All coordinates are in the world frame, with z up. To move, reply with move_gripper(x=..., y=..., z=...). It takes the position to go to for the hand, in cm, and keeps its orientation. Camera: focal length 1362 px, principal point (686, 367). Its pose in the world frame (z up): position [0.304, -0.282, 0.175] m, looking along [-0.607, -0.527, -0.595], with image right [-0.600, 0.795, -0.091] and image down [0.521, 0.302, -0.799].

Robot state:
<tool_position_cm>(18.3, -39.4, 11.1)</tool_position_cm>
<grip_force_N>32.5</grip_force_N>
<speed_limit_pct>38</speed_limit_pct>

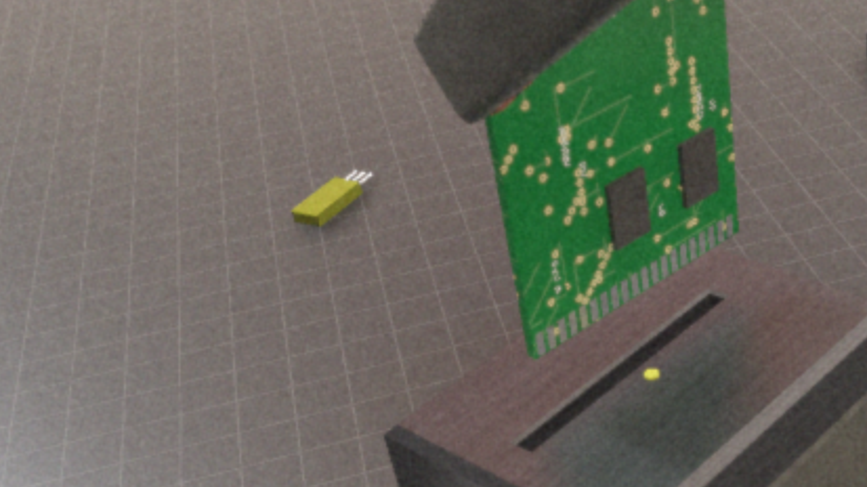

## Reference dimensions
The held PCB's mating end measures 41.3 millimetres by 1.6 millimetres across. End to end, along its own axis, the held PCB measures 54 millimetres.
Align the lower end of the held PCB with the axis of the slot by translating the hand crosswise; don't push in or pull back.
move_gripper(x=19.1, y=-39.1, z=11.1)

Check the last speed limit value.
38%
